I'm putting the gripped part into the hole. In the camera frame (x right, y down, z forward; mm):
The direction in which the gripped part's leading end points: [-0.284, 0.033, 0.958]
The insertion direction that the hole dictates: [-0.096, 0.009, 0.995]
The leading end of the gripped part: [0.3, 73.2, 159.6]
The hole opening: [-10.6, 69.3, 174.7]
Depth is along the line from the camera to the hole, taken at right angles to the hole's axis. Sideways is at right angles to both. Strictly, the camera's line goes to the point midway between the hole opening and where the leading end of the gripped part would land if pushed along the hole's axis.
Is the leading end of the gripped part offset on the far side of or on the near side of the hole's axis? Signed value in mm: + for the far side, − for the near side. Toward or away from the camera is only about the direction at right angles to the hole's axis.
5

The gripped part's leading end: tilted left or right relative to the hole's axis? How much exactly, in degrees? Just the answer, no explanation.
left, 11°

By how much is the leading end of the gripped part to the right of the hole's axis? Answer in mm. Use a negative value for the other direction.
9
